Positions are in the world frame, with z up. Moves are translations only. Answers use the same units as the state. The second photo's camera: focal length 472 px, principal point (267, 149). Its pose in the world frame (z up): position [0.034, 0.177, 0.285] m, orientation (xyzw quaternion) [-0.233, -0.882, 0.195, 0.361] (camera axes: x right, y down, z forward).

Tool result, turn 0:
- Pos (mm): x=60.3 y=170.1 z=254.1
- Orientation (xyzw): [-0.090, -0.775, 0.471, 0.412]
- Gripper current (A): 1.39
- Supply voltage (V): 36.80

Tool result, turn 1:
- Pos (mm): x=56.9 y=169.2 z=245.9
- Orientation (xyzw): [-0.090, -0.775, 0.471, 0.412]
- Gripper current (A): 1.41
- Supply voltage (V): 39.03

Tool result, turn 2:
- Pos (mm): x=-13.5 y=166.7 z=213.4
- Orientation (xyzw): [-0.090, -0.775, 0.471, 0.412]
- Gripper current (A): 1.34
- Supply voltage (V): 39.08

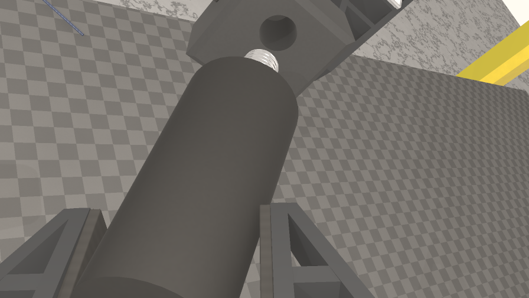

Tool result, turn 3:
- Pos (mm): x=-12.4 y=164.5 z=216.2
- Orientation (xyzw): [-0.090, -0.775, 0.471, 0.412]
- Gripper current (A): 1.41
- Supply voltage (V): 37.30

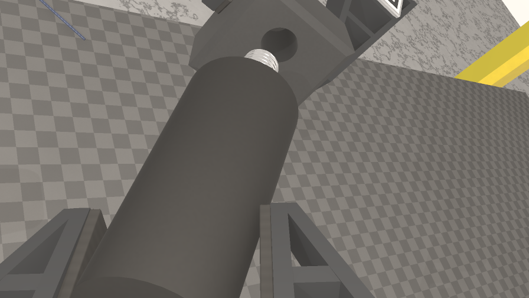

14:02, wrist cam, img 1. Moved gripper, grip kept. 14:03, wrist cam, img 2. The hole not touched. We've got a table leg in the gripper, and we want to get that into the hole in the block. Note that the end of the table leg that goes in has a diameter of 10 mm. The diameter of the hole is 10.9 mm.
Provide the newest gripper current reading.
1.41 A

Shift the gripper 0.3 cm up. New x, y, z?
x=-12.4 y=164.5 z=219.2

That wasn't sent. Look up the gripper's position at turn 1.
x=56.9 y=169.2 z=245.9

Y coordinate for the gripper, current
164.5 mm
